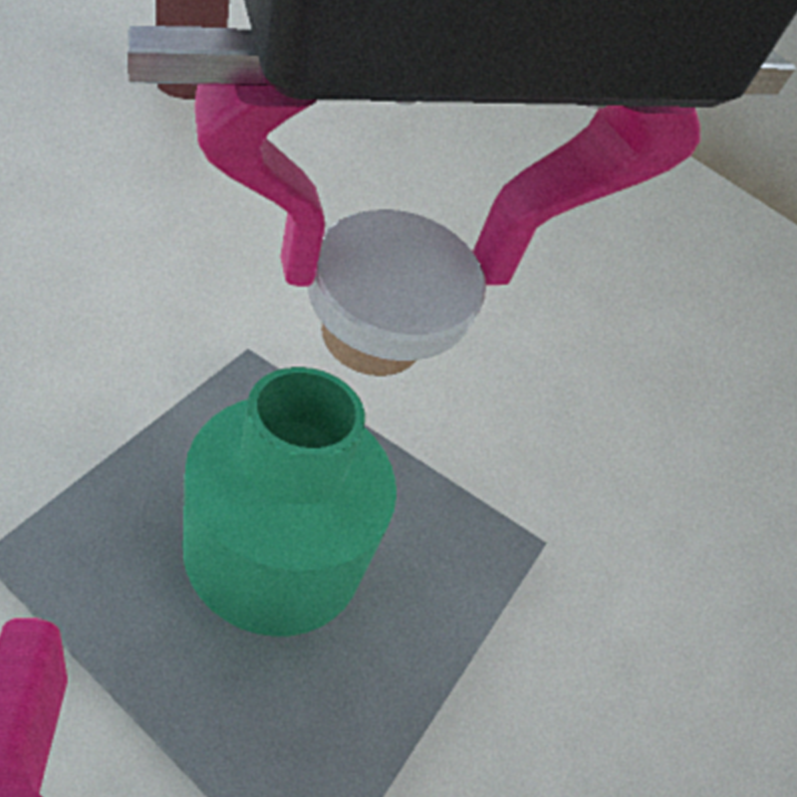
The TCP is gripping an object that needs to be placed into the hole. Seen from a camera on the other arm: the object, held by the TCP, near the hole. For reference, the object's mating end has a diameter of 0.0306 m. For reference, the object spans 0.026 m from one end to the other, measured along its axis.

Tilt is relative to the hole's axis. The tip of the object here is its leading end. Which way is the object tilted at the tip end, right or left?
Left

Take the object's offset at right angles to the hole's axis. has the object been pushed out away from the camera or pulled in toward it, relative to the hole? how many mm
pushed out away from the camera, 6.1 mm

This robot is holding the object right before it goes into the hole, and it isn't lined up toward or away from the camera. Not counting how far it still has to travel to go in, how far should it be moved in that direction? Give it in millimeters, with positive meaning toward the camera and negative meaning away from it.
+6.1 mm

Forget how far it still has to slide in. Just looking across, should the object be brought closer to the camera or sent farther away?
closer

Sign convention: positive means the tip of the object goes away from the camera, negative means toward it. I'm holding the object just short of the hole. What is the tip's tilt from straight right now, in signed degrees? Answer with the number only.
9

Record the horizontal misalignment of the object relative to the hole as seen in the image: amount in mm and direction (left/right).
12.5 mm right

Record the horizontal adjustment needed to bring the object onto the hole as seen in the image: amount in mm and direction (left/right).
12.5 mm left

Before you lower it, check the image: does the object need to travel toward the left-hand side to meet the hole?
Yes
